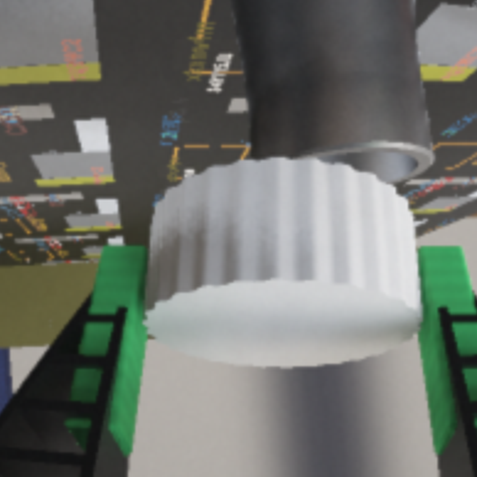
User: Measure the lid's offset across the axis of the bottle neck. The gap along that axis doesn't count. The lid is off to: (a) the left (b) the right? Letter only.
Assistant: a
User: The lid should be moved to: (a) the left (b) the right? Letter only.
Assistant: b
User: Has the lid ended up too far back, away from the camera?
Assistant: No
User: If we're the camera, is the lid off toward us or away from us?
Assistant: toward us
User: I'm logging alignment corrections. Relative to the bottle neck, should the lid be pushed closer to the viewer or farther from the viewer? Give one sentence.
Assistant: It should be pushed farther from the viewer.
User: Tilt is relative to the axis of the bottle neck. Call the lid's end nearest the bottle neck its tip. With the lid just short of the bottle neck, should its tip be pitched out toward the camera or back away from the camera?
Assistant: Out toward the camera
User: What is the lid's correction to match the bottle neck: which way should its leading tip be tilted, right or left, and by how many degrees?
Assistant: Left, 4 degrees
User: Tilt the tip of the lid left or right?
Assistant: Left
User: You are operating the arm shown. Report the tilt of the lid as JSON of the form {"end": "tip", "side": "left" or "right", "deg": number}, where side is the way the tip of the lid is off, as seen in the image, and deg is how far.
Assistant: {"end": "tip", "side": "right", "deg": 4}
